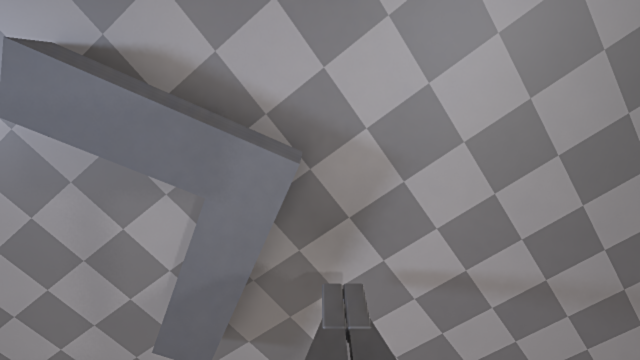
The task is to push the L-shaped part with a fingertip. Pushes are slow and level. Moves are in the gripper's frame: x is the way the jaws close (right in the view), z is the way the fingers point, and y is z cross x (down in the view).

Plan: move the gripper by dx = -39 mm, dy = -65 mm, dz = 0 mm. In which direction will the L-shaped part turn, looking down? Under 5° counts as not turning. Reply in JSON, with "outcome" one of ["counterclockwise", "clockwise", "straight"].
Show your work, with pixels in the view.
The push goes from (342, 290) to (247, 160).
In the view, it goes mostly up.
The center of mass is at (190, 210). Projected to the push's height, it's at (184, 215).
The push's line passes right of the center of mass.
Pushing up, right of the center of mass, turns it counterclockwise.
Answer: {"outcome": "counterclockwise"}

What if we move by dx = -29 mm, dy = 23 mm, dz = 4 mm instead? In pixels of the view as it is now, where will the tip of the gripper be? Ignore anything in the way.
(283, 322)

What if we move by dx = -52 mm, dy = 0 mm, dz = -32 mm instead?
(208, 350)
